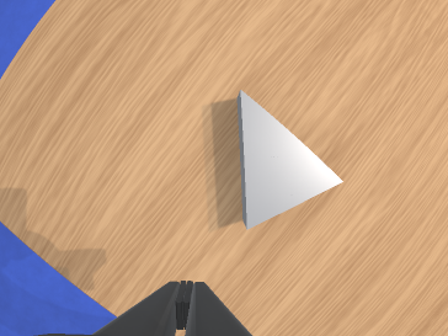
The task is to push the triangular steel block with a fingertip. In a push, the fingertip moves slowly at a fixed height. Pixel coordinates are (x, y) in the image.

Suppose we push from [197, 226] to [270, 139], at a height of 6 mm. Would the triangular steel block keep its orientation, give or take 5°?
No.
